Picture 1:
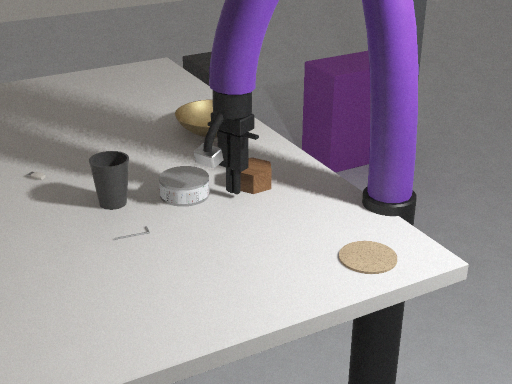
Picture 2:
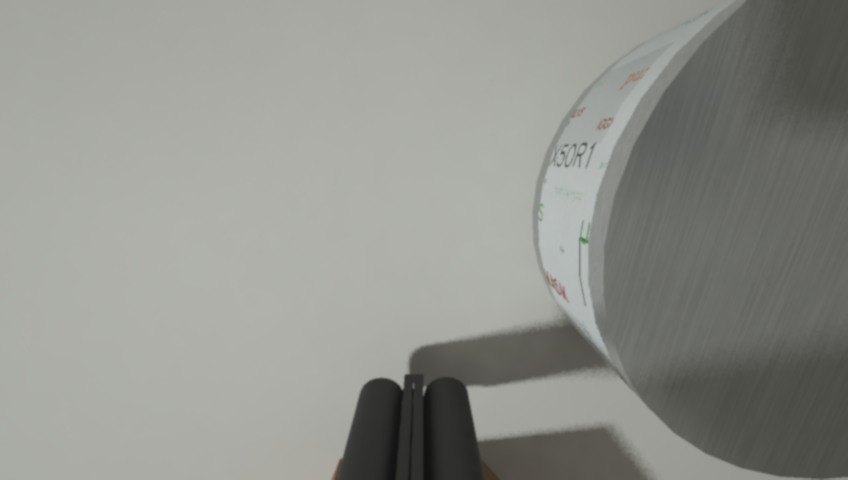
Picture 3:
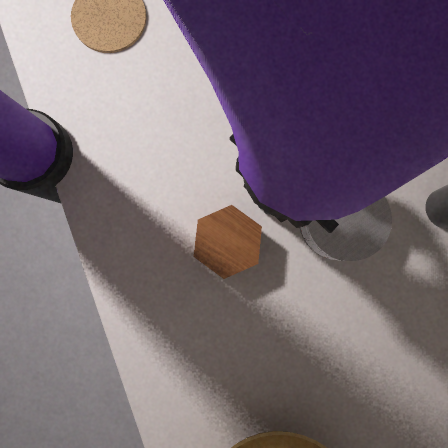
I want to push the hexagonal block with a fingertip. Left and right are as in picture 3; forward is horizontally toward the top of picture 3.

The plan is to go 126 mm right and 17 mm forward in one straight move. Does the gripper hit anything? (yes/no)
yes
